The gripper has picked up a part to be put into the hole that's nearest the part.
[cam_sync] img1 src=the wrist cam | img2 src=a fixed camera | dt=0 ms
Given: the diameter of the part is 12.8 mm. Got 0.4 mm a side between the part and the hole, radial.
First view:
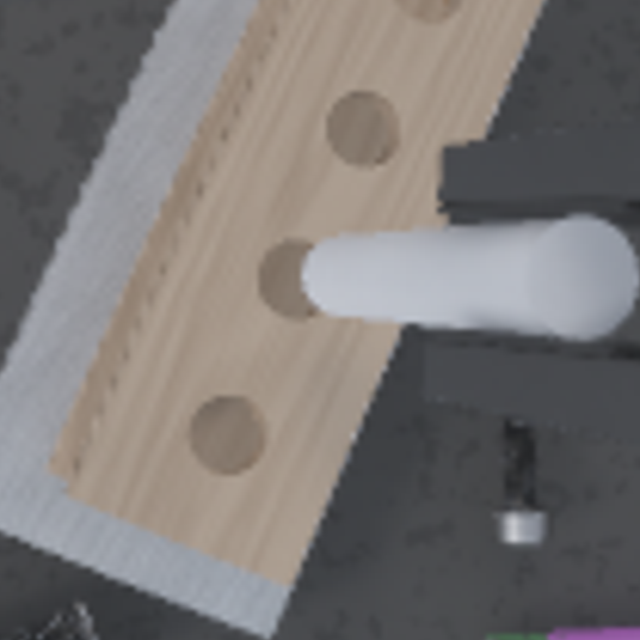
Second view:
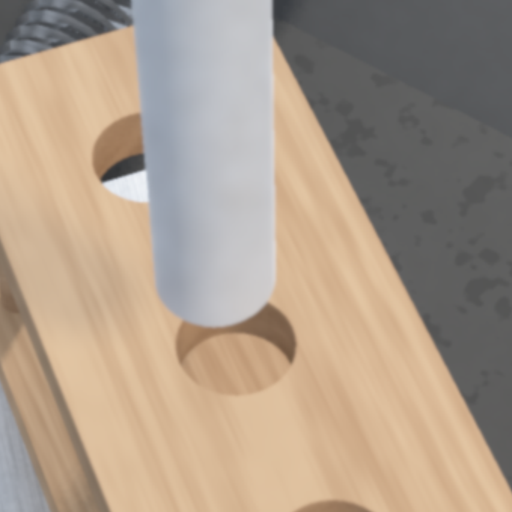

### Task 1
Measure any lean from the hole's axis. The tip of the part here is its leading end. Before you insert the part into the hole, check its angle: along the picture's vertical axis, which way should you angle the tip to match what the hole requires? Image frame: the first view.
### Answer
Down
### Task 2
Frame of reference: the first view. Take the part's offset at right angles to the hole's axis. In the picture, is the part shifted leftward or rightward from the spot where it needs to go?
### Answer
It's shifted rightward.
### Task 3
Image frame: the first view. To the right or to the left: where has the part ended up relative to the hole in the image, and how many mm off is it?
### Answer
To the right, 3.3 mm
